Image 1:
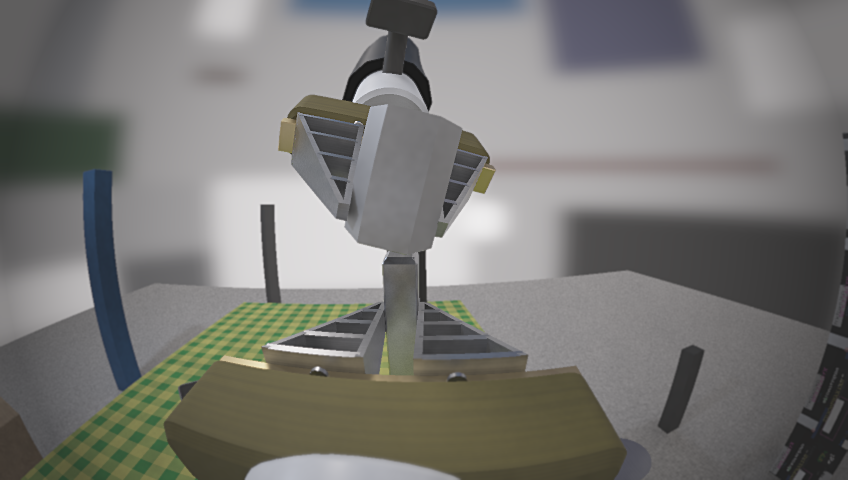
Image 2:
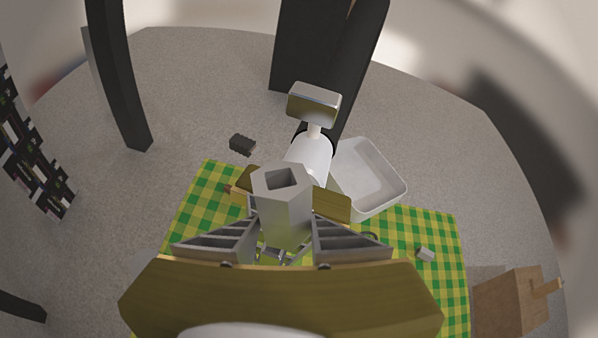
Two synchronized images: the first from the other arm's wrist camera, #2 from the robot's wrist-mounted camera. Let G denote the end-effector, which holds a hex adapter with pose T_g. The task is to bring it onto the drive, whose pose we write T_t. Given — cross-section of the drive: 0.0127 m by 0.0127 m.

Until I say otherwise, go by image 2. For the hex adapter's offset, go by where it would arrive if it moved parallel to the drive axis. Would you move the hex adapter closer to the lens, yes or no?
Yes
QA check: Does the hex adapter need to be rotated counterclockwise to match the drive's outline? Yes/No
No
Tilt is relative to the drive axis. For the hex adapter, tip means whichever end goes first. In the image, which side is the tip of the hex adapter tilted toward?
Right
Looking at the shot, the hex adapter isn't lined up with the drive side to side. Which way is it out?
Right
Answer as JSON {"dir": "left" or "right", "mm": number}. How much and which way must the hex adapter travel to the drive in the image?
{"dir": "left", "mm": 4}
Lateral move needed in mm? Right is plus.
-4 mm
